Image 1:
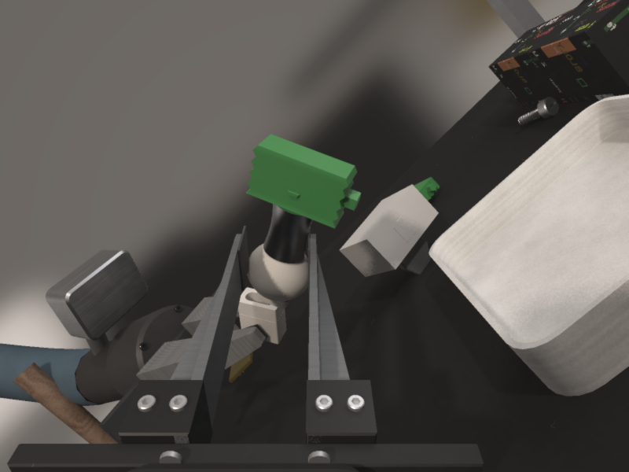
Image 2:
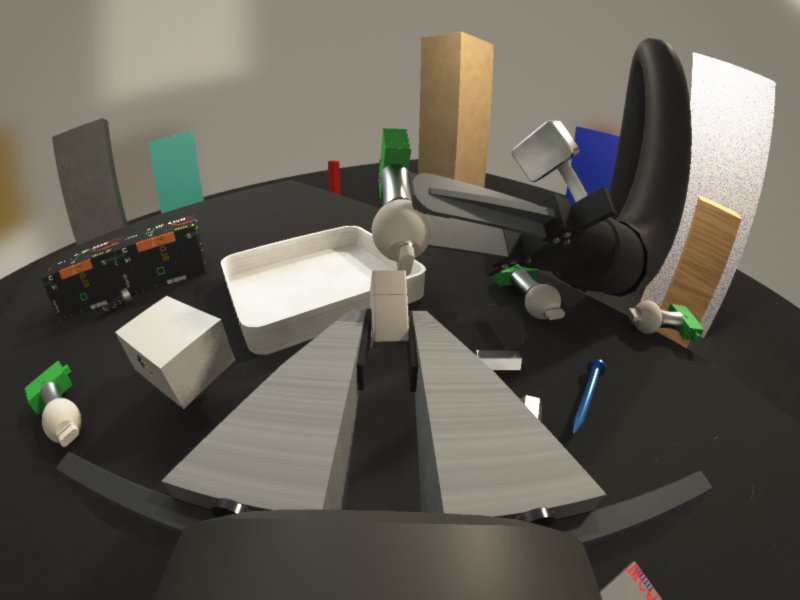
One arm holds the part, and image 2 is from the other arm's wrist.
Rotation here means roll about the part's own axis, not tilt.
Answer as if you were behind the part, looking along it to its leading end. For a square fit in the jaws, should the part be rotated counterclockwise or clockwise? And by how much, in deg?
19.8° counterclockwise

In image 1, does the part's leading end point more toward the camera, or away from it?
away

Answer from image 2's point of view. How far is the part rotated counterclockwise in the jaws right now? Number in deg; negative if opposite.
19.8
